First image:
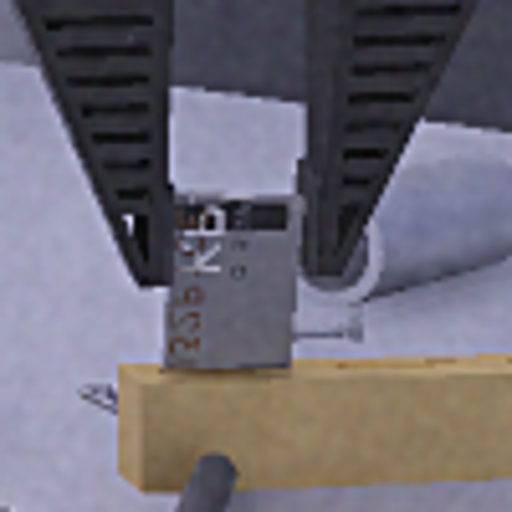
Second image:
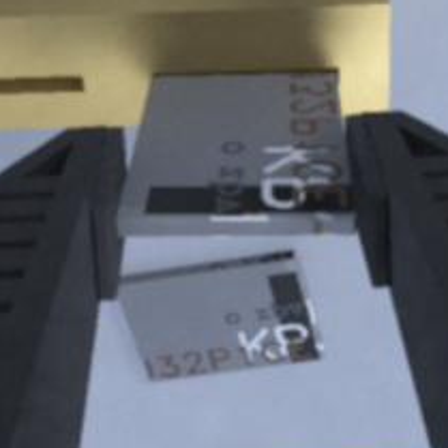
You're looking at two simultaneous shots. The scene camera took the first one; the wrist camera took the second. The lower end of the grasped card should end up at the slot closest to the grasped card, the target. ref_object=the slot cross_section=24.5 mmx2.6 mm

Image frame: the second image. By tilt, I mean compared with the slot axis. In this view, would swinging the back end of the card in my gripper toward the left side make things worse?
Yes

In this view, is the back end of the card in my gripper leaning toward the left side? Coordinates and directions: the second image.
Yes

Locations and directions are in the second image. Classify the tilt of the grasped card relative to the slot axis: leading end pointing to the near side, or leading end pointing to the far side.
far side

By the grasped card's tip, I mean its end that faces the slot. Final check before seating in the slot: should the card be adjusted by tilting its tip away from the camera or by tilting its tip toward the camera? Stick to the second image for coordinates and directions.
It should be adjusted by tilting its tip 9° toward the camera.

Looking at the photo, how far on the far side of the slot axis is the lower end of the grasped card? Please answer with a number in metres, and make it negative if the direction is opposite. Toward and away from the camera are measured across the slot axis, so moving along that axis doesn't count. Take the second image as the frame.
0.0001
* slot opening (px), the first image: (225, 369)
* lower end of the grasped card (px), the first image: (226, 366)
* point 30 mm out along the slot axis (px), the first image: (226, 202)
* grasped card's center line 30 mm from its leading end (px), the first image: (237, 205)
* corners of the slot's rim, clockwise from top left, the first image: (158, 369), (287, 366), (291, 368), (162, 372)
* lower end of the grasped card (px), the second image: (243, 81)
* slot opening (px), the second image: (245, 78)
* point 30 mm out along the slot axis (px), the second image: (245, 251)
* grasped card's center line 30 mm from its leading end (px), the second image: (235, 216)
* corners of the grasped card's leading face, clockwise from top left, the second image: (151, 76), (336, 72), (337, 87), (152, 90)
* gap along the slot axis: 0.0005 m
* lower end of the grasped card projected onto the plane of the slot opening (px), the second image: (243, 79)
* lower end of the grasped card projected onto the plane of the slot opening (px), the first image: (226, 369)

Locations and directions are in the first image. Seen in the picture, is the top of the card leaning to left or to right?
right

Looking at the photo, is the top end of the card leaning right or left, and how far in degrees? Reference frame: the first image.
Right, 4°
